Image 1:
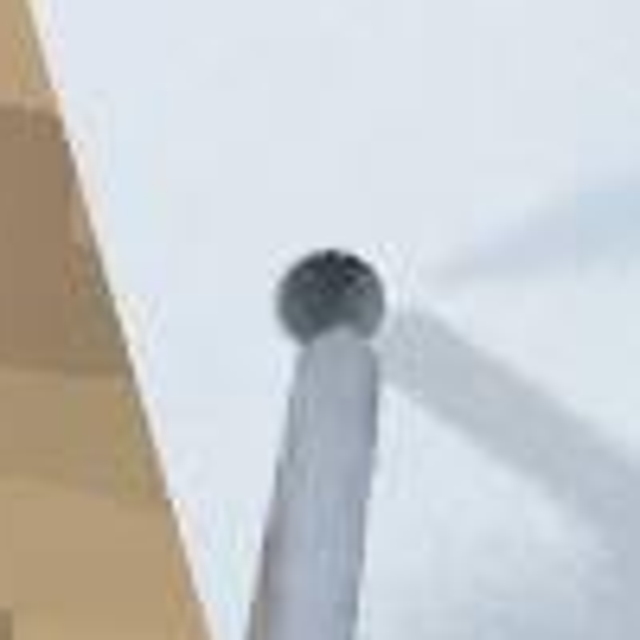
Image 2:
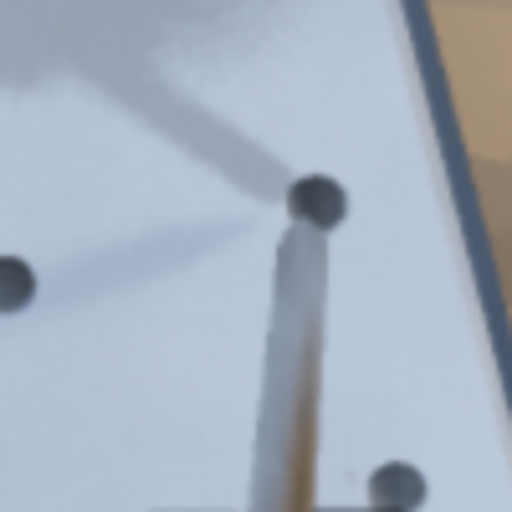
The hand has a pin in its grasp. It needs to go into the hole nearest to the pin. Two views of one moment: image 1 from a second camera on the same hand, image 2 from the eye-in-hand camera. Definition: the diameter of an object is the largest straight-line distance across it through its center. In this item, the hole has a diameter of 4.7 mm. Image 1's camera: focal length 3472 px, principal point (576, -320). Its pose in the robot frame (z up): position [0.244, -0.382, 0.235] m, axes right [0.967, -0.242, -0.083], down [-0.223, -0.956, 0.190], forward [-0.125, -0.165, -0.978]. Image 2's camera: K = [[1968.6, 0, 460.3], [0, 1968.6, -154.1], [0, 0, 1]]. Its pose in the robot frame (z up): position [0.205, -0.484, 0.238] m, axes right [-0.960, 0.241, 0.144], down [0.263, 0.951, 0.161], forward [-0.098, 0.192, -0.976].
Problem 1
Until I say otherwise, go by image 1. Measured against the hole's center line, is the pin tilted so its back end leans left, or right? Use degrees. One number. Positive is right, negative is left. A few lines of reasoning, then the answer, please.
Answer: Leading end at (344, 328)
30 mm back along its center line: (300, 632)
If it were straight, that would be at (295, 632)
The difference has a component of 5.7 px right
At about 28.81 px/mm, that's 5.7 / 28.81 = 0.2 mm
Its back end leans asin(0.2 / 30) = 0° that way
=> 0

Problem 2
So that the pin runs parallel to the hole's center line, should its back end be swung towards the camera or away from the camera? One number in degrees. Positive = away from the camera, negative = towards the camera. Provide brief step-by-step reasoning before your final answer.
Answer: Leading end at (344, 328)
30 mm back along its center line: (300, 632)
If it were straight, that would be at (295, 632)
The difference has a component of 1.0 px towards the camera
At about 27.05 px/mm, that's 1.0 / 27.05 = 0.0 mm
Its back end leans asin(0.0 / 30) = 0° that way
=> 0
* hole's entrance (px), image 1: (331, 304)
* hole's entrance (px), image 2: (315, 205)
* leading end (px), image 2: (305, 219)
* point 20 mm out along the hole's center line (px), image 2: (310, 312)
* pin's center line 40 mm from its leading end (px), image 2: (283, 482)
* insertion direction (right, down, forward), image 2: [-0.05, -0.18, 0.98]
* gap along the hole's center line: 2.9 mm
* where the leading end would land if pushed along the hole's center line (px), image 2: (306, 205)
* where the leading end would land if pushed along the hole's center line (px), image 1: (348, 304)
